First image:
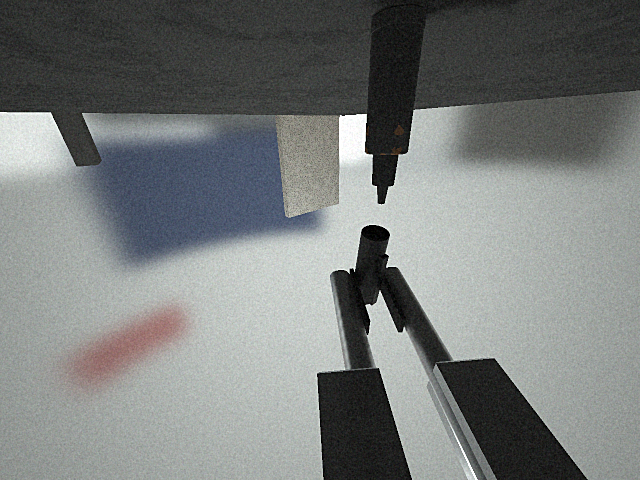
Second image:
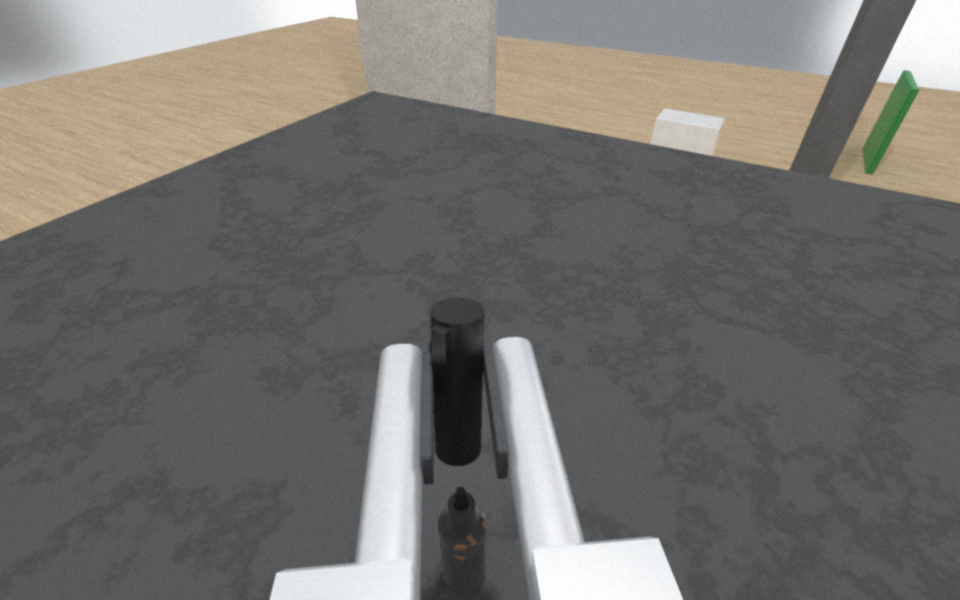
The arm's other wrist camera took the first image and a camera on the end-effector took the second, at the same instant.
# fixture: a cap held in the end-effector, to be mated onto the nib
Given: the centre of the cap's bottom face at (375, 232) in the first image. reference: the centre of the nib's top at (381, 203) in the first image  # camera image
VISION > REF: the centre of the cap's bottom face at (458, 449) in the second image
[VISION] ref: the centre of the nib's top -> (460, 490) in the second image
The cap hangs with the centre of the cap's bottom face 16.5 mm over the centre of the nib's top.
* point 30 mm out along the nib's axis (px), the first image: (375, 260)
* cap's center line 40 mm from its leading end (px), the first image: (364, 286)
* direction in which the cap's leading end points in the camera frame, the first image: [0.02, -0.79, -0.61]
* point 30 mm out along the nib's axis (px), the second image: (458, 435)
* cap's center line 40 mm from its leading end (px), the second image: (457, 339)
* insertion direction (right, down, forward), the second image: [0.00, 0.77, 0.64]
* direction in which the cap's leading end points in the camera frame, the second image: [-0.02, 0.88, 0.47]
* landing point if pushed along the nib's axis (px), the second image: (459, 478)
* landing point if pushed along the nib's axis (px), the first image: (378, 200)
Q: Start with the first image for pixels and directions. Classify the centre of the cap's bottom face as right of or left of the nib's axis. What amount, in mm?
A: left, 1.3 mm
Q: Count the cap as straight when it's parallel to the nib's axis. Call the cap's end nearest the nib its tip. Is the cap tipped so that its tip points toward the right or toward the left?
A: Its tip points toward the right.
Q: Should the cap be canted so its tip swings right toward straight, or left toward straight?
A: Left
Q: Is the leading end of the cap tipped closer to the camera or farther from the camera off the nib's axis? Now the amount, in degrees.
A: closer, 10°
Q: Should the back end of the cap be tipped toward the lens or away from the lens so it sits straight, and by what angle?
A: Toward the lens, 10°
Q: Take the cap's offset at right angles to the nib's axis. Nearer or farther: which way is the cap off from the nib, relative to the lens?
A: Farther
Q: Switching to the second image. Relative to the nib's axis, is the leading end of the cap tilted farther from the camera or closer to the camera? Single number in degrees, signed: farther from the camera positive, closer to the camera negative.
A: -12
